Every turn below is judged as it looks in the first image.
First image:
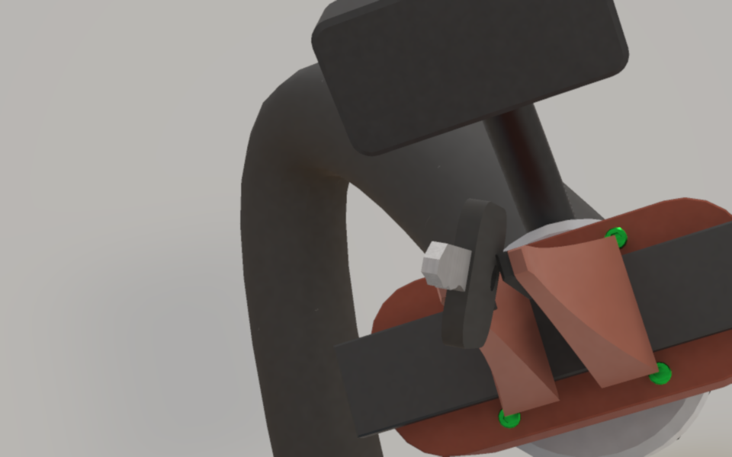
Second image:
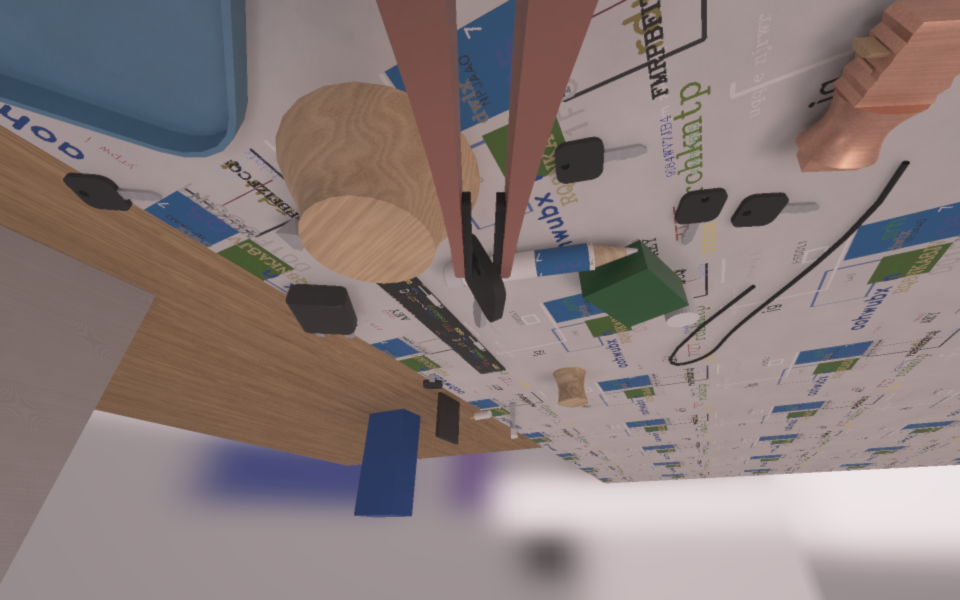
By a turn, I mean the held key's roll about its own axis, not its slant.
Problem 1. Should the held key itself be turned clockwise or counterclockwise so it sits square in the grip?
counterclockwise
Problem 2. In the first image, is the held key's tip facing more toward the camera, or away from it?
toward
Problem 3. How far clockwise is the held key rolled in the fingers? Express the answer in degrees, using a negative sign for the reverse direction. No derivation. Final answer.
27.0
